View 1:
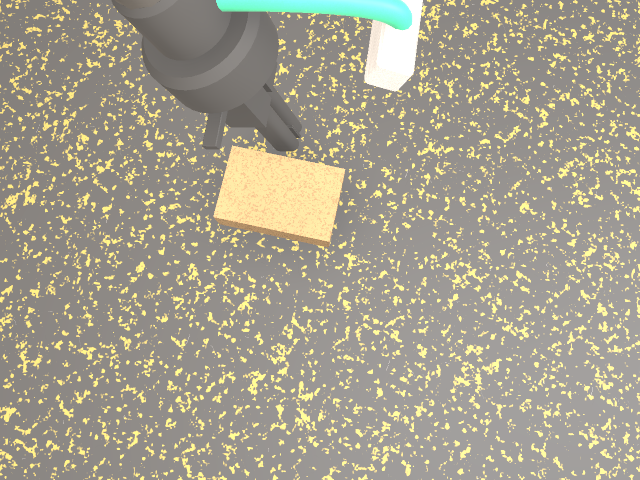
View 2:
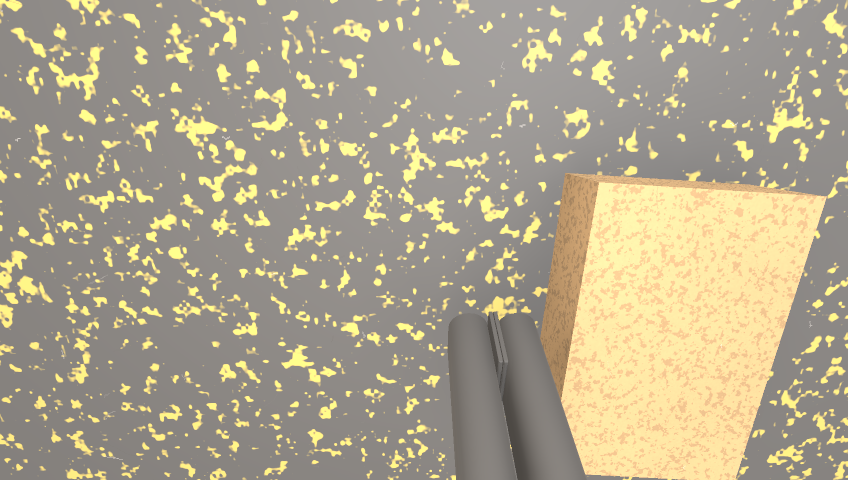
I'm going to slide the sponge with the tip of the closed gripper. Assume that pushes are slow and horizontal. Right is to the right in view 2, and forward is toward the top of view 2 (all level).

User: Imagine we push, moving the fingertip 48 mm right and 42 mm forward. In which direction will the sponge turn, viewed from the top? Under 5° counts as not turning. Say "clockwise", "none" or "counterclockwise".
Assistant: clockwise

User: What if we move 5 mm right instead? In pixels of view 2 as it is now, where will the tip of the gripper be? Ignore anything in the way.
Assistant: (504, 336)
